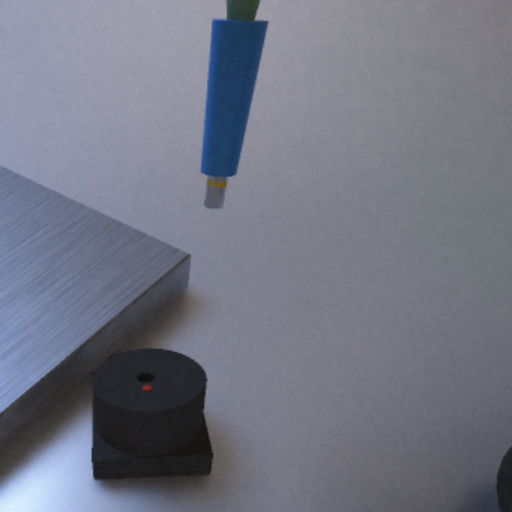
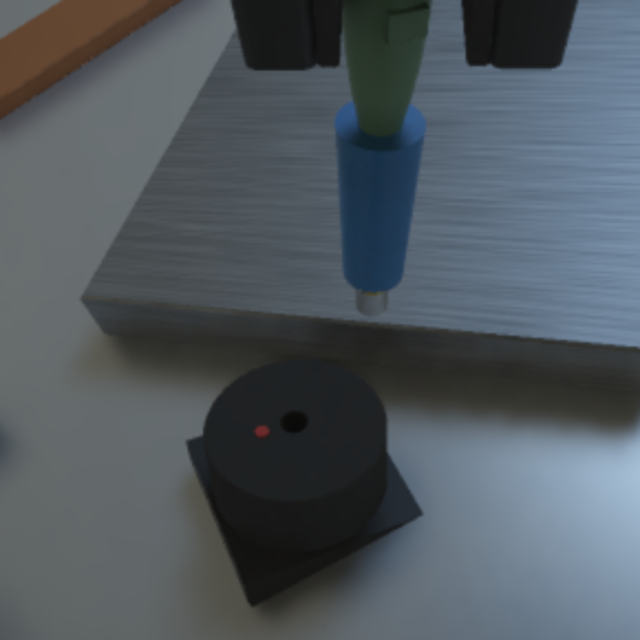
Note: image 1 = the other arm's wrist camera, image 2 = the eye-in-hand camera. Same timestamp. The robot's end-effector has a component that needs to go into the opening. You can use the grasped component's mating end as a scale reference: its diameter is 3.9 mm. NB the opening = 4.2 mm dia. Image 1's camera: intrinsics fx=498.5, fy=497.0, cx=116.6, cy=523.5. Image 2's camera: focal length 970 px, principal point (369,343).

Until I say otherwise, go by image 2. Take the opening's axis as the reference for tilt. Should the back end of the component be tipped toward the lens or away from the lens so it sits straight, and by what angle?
Away from the lens, 3°

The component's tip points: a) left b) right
a

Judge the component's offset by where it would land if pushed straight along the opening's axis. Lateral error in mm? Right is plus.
11.2 mm

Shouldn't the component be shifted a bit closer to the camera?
No

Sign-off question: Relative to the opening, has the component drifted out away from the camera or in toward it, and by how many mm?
In toward the camera, 10.7 mm

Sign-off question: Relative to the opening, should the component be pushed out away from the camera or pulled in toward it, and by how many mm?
Out away from the camera, 10.7 mm
